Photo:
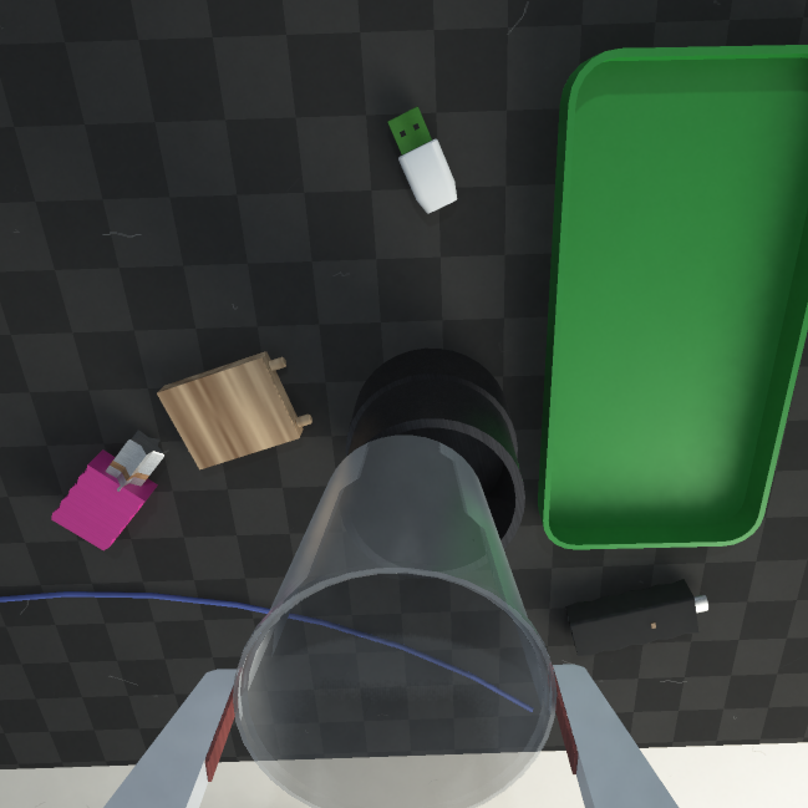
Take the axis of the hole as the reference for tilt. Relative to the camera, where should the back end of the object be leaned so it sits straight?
Away from the camera
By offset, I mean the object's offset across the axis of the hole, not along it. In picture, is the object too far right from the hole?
No
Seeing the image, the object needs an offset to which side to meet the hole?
The right
